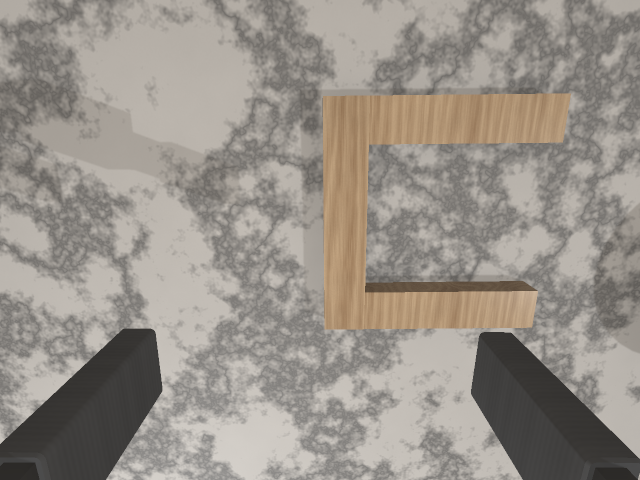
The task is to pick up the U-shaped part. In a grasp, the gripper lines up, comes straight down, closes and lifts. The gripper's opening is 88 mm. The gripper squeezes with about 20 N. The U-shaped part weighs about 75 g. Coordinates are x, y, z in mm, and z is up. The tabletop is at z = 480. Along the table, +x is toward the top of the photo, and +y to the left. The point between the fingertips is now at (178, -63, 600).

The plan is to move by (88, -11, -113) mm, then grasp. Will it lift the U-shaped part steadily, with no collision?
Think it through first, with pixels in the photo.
Open fingertips: (255, 86) and (423, 88)
Their height above the table: 8 mm
Way in: a finger hits the U-shaped part at (428, 106).
Answer: No

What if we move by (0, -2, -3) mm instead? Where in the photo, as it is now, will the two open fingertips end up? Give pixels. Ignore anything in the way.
(171, 355) and (477, 358)

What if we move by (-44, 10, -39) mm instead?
(189, 397) and (399, 399)

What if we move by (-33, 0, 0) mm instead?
(173, 456) and (461, 458)

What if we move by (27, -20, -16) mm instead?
(238, 251) and (527, 254)

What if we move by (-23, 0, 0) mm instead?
(169, 427) and (465, 430)

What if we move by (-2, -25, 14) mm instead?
(237, 401) and (598, 404)

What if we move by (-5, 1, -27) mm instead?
(192, 327) and (438, 329)
